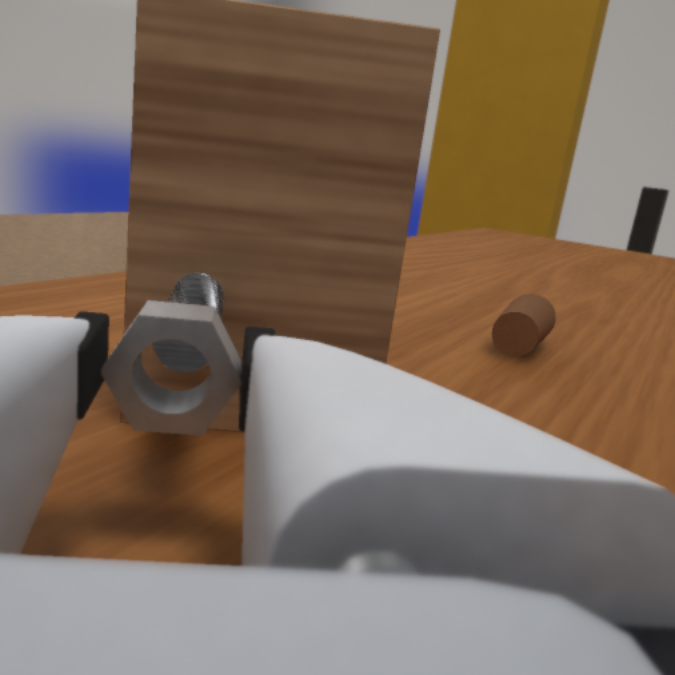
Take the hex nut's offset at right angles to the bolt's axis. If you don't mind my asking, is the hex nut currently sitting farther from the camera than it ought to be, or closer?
farther
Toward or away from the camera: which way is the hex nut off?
Away from the camera
